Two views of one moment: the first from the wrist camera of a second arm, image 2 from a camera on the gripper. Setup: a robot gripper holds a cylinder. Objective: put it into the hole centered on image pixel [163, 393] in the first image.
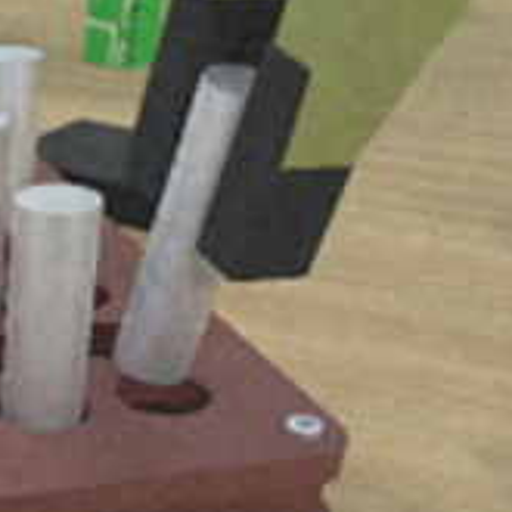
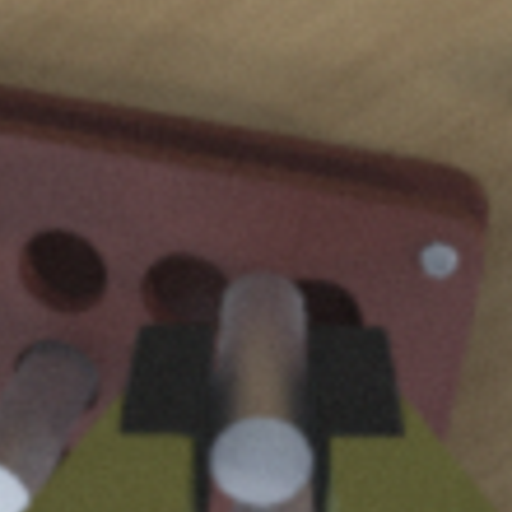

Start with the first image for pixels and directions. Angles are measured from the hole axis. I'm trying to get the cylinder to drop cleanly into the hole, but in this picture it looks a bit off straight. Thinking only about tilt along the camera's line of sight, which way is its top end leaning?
Toward the camera
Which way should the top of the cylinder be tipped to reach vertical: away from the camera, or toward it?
away
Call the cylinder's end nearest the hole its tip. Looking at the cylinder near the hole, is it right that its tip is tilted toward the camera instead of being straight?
No
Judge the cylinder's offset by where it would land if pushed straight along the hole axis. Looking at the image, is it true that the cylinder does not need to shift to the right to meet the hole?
No
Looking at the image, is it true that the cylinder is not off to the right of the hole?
Yes
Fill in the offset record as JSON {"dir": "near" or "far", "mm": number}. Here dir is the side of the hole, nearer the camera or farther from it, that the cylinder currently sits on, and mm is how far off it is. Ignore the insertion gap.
{"dir": "far", "mm": 6.3}
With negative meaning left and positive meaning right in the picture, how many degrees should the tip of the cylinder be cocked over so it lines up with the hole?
10°
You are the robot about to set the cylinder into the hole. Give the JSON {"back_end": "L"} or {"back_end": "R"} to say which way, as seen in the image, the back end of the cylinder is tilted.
{"back_end": "R"}
